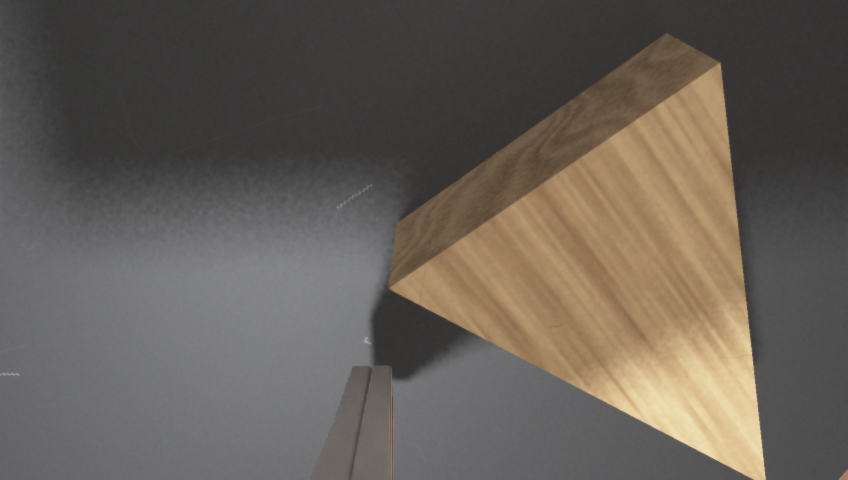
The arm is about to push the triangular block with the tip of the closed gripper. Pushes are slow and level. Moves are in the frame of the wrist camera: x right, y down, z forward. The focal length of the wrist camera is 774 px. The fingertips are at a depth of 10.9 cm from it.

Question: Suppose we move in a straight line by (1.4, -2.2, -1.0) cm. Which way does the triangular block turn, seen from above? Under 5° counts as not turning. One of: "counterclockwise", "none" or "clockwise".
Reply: clockwise
